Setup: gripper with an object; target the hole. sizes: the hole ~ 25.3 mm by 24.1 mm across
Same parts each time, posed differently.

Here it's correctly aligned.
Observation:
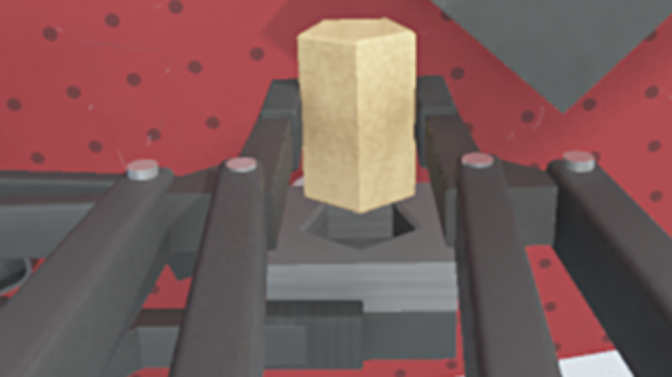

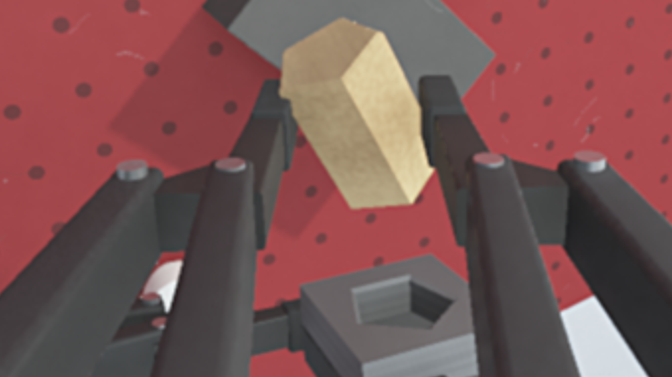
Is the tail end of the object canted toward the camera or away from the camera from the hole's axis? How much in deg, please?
23.5 degrees toward
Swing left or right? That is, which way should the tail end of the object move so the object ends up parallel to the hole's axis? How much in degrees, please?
20.7 degrees right
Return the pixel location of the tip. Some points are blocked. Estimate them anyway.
(392, 174)

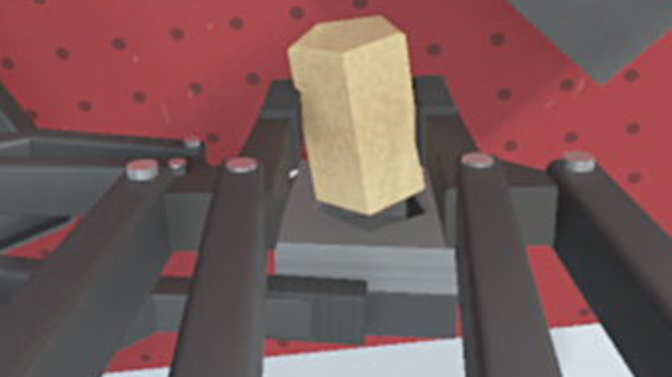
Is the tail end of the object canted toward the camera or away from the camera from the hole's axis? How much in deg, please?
1.9 degrees toward
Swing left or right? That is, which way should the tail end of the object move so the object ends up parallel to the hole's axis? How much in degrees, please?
8.0 degrees right
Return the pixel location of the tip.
(370, 187)

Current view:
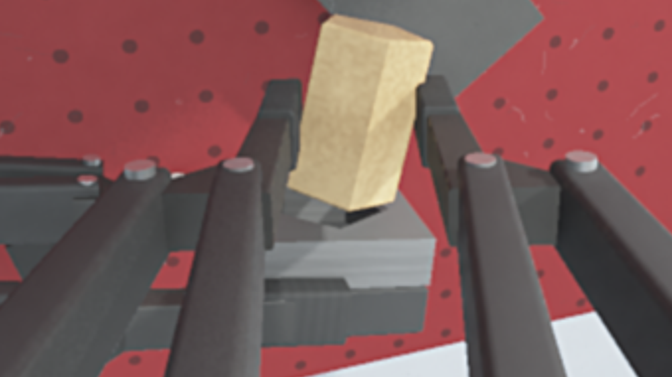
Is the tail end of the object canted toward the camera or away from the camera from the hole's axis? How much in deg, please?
1.9 degrees away
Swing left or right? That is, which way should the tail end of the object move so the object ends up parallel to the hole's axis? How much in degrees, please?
7.5 degrees left
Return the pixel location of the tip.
(337, 189)

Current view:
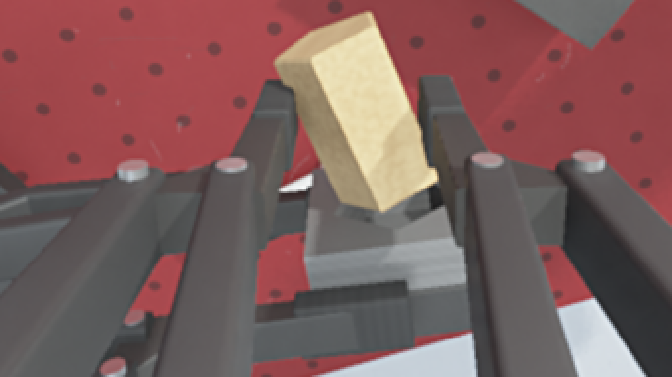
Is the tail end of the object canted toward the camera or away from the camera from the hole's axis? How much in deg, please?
1.3 degrees away
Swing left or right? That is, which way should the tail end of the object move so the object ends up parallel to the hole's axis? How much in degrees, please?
14.3 degrees right
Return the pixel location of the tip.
(393, 183)

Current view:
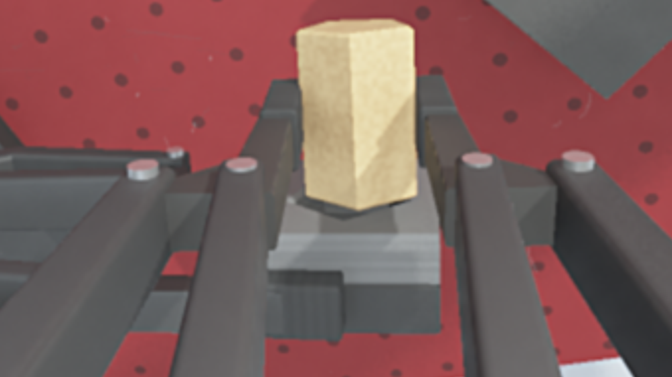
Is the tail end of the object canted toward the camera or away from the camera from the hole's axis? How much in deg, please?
4.3 degrees away
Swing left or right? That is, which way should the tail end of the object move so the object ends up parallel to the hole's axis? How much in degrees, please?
0.7 degrees left
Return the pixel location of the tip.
(362, 191)

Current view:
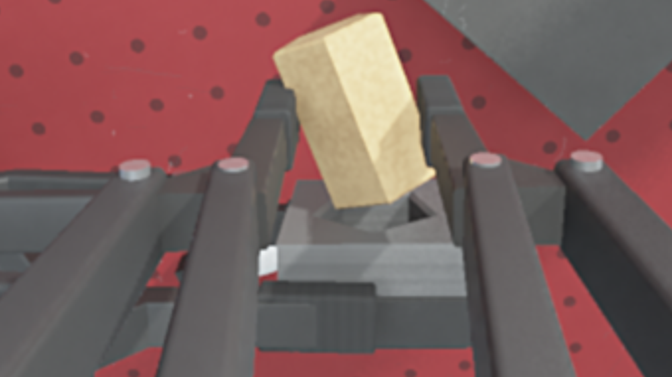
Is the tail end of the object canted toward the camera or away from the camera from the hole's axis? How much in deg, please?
0.8 degrees away
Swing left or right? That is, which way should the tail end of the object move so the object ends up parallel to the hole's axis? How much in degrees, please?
20.1 degrees right
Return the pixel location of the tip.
(387, 186)

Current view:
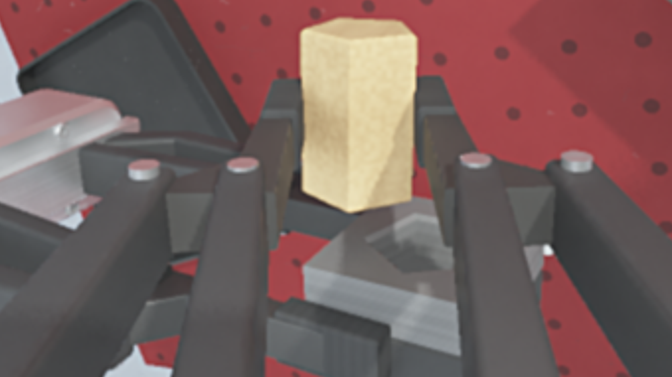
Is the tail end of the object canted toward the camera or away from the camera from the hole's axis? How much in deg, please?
0.7 degrees away
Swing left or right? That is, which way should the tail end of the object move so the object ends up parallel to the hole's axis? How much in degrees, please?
1.9 degrees left
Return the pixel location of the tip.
(359, 190)
